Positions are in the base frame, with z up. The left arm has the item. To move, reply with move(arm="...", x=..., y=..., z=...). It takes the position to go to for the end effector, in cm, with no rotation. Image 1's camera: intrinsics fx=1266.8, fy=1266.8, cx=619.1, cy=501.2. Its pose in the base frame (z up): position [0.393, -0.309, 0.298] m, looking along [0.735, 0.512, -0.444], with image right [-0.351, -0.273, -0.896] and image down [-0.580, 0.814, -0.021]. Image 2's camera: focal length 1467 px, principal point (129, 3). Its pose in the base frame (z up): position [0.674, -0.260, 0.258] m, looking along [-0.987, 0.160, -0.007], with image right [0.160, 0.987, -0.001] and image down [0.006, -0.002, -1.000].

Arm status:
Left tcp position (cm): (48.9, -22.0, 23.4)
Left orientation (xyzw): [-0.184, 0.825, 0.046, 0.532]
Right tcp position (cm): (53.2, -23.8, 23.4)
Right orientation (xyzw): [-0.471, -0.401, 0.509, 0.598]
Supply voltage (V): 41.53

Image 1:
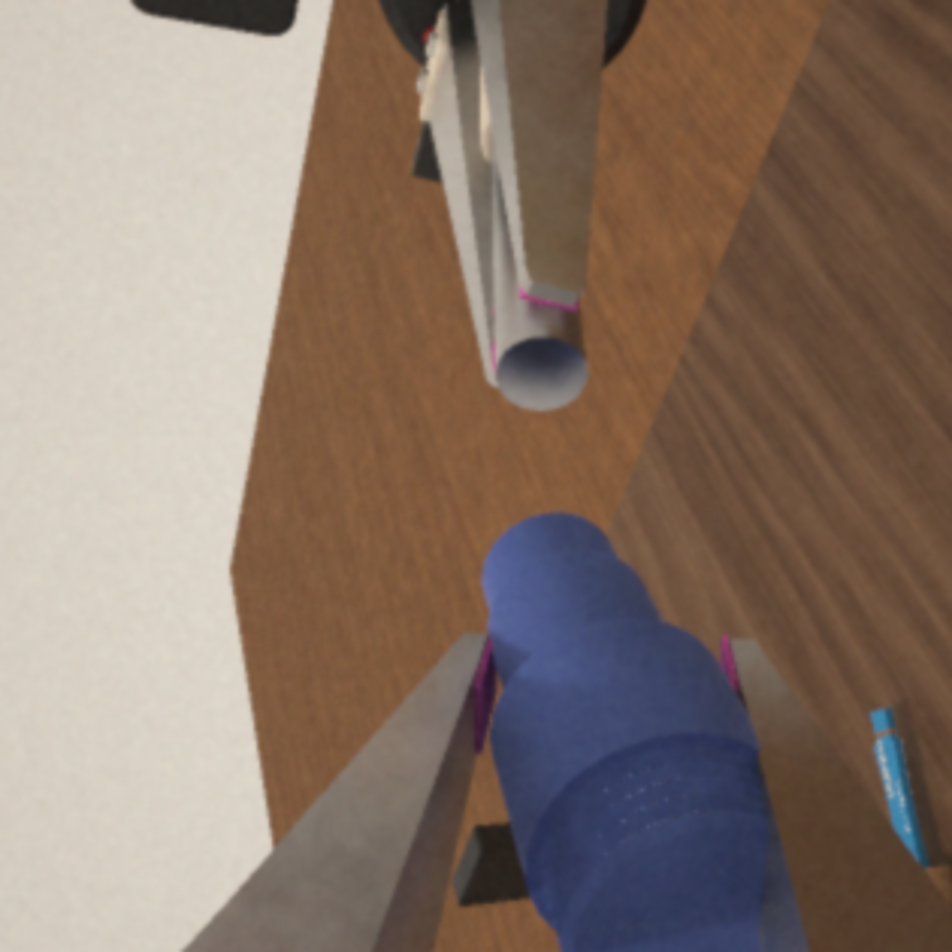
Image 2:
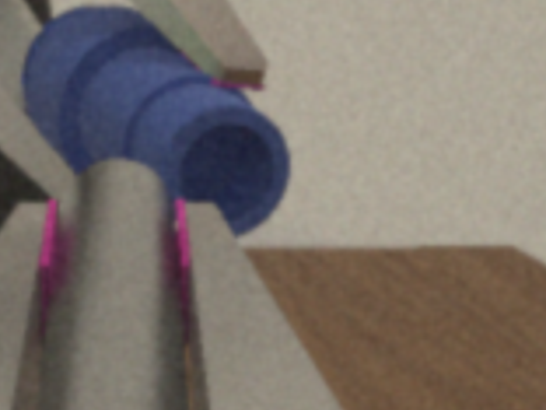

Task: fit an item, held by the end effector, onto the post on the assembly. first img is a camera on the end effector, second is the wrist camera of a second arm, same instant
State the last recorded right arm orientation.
[-0.471, -0.401, 0.509, 0.598]
